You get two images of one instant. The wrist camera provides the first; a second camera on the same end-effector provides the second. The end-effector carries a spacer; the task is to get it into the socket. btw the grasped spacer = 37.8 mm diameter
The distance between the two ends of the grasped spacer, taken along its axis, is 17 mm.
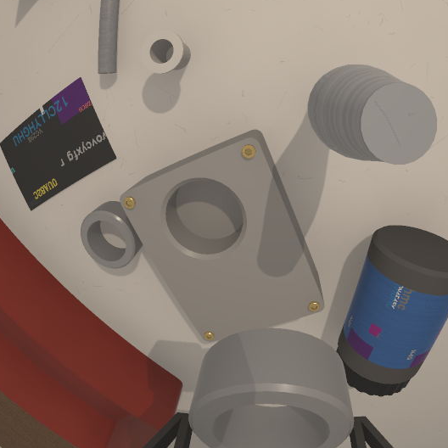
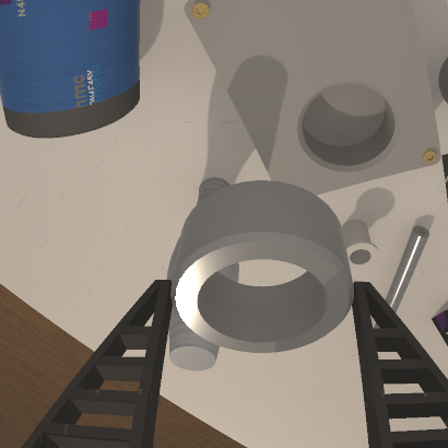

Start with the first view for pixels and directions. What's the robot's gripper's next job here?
Move the spacer 35.7 mm left. Then guide it straight in.
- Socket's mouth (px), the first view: (202, 220)
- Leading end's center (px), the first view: (272, 379)
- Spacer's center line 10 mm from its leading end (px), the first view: (271, 410)
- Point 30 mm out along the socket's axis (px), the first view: (186, 250)
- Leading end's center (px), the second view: (262, 248)
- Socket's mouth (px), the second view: (349, 129)
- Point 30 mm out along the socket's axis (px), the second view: (363, 167)
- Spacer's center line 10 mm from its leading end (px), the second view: (262, 280)
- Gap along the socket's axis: 82.4 mm
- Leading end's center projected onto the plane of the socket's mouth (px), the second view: (263, 104)
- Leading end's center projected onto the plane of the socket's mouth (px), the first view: (275, 240)
